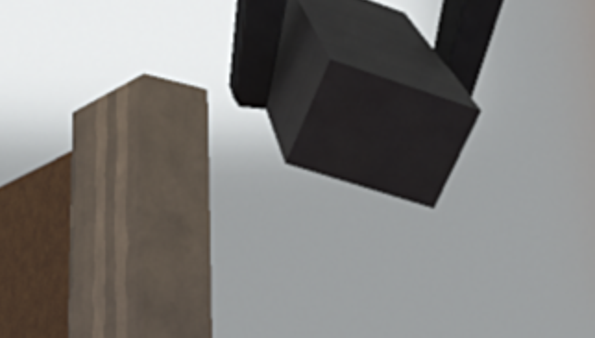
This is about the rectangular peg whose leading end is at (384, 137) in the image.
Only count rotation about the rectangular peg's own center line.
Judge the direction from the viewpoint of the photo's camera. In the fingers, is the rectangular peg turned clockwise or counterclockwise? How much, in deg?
clockwise, 12.8°

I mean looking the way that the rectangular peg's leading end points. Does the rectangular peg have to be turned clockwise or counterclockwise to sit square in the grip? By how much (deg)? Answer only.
clockwise, 12.8°

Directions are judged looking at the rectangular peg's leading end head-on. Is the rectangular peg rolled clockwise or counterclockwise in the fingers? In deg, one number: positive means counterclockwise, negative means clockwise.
-12.8

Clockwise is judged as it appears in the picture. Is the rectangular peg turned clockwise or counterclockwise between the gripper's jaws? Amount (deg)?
clockwise, 12.8°
